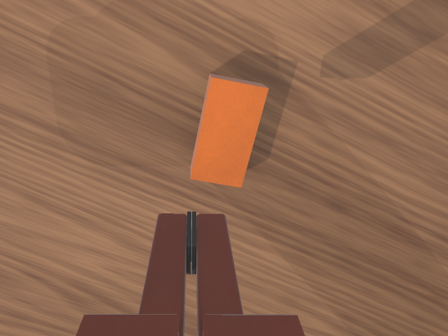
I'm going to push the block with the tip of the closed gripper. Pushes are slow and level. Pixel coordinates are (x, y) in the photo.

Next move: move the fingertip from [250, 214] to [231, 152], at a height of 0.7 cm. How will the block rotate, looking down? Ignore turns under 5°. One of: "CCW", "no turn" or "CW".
no turn

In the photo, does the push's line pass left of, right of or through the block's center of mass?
Through it

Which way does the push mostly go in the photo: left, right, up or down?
up
